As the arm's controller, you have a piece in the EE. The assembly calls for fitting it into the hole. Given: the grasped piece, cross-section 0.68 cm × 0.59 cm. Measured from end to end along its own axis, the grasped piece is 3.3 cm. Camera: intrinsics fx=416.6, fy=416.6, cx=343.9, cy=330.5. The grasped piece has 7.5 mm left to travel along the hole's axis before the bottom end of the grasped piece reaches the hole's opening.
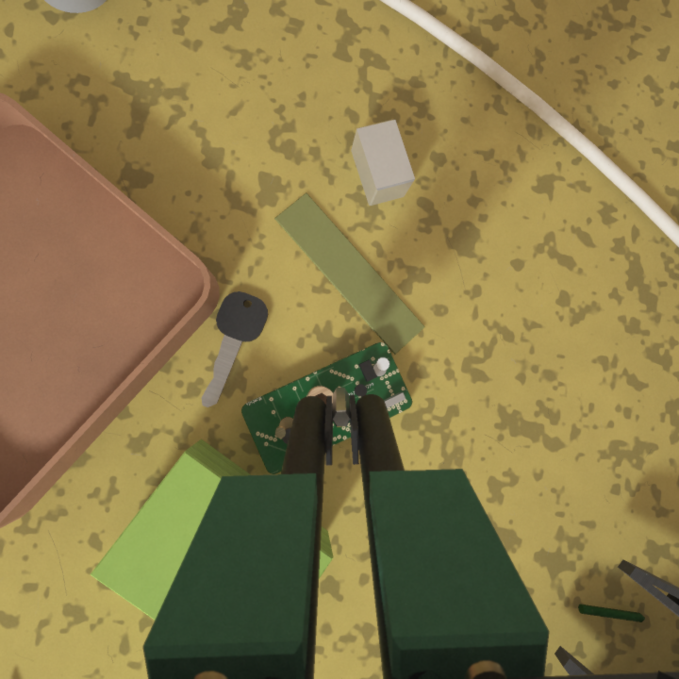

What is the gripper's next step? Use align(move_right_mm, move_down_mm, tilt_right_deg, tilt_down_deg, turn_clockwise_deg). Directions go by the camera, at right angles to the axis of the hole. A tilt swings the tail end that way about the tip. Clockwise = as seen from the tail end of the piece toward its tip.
align(-7.8, 3.2, 6, -12, -22)

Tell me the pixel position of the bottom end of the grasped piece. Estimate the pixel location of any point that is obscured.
[340, 394]

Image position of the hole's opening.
[321, 400]

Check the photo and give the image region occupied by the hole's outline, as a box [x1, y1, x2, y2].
[313, 393, 328, 408]

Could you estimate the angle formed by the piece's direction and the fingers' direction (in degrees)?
7°

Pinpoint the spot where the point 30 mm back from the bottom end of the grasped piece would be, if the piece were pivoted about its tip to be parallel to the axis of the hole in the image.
[349, 399]

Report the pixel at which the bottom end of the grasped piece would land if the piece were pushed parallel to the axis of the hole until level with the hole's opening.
[338, 393]
